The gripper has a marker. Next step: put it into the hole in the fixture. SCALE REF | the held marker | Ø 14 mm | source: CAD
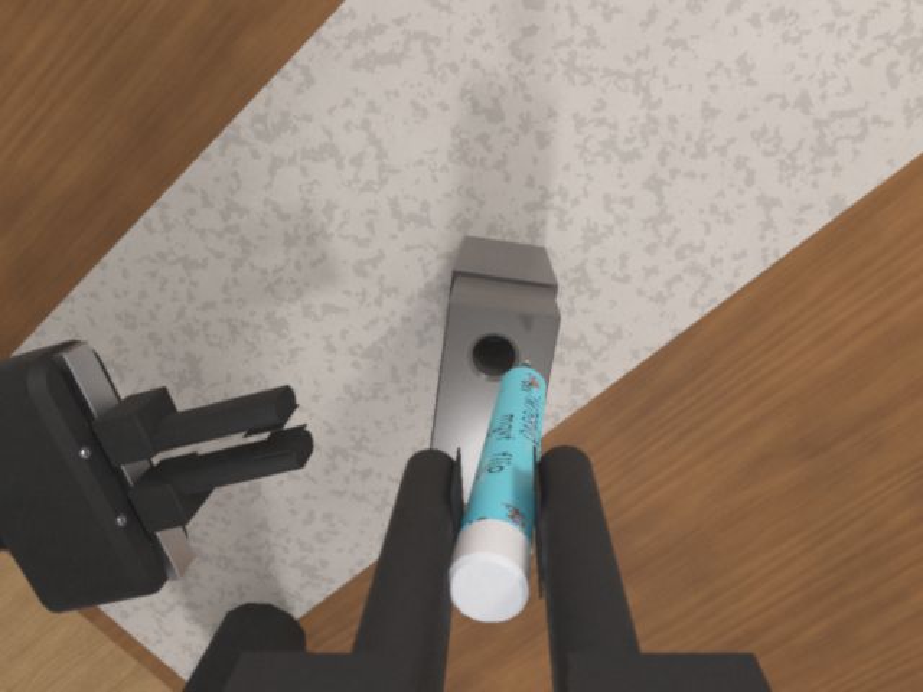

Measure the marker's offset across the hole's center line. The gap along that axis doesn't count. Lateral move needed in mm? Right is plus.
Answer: -11.7 mm
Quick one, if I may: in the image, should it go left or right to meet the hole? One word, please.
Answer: left
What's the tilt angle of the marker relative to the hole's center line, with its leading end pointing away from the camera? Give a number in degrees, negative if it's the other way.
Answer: 1
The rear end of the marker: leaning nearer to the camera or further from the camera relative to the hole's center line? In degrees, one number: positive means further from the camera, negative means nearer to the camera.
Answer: -1
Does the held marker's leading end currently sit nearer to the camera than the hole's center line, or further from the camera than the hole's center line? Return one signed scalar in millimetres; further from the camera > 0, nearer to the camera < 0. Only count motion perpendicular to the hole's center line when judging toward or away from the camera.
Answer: -2.4
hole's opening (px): [493, 357]
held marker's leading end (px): [527, 362]
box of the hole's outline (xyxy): [471, 336, 515, 377]
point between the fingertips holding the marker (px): [498, 495]
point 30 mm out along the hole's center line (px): [492, 388]
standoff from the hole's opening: 12.7 mm
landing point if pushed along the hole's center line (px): [526, 350]
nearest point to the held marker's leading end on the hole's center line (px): [493, 369]
